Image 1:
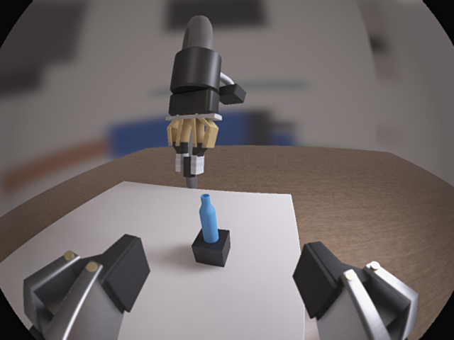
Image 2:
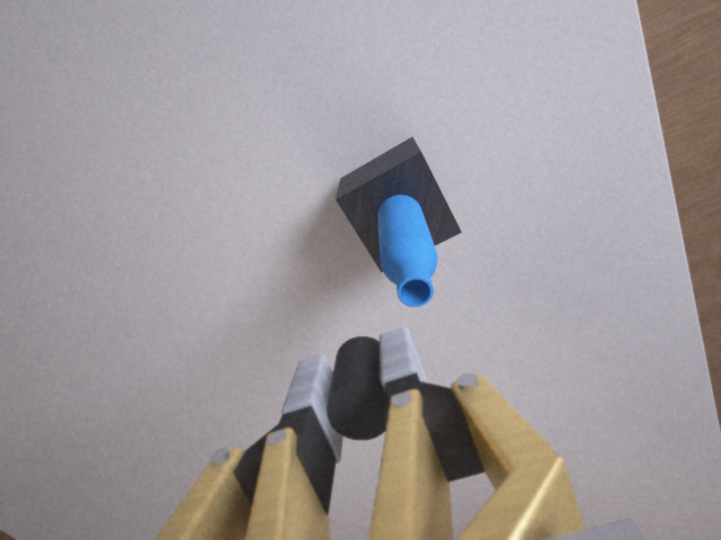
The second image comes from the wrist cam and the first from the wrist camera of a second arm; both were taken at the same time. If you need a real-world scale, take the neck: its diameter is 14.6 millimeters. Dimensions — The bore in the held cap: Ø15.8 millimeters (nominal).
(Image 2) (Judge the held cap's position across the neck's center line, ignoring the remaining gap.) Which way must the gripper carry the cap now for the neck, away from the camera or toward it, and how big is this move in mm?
Toward the camera, 7.4 mm.
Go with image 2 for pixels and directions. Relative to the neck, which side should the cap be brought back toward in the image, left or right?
Right
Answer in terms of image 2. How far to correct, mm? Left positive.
-21.9 mm
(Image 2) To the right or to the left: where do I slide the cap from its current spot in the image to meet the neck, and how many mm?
To the right, 21.9 mm
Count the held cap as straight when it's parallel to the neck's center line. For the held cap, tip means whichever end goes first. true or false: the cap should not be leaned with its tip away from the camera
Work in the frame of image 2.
true
